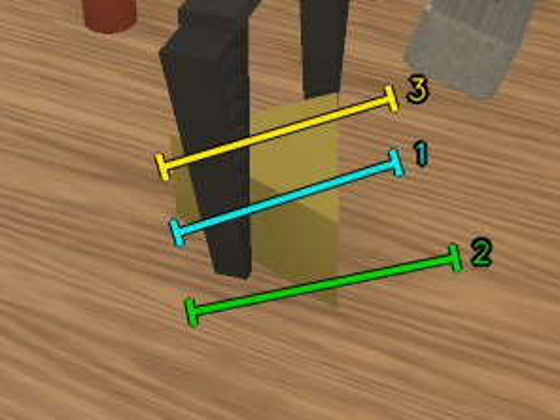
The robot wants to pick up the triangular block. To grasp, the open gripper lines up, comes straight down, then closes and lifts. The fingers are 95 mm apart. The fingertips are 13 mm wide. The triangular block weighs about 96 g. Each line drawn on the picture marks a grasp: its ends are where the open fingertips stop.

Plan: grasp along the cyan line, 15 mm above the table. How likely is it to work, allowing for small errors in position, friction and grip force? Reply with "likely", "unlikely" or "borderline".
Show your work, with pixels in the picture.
Open fingertips: (176, 232) and (396, 162)
Way in: clear.
The fingers overlap it by 25 mm from their tips.
Width at the pads: 52 mm
Once gripped, the pads press on it about 25° from head-on.
Weight: about 96 g
Center of mass: (281, 189), 1 mm horizontally from the middle of where it's gripped
The pads can hold that.
Answer: likely
